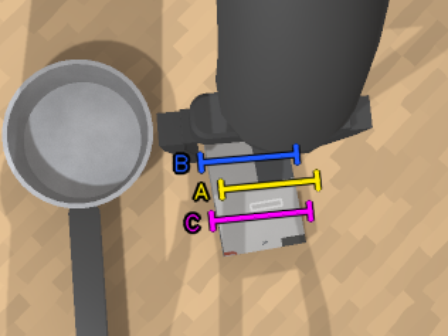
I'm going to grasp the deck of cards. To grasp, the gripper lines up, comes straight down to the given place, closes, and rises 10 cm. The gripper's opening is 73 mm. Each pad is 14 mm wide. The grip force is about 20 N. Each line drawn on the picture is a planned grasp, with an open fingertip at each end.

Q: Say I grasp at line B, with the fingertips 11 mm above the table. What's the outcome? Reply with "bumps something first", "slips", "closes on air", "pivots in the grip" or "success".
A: success
